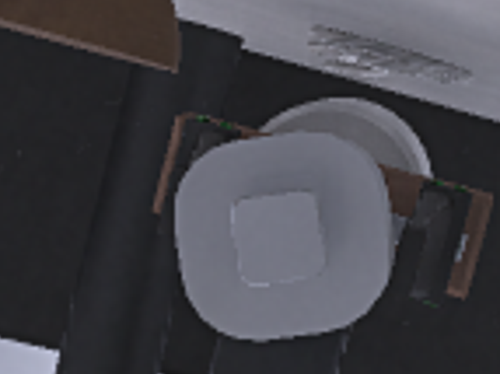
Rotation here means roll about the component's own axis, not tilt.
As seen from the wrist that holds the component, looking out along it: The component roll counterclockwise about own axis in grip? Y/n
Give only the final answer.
No
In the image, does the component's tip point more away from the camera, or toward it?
Toward
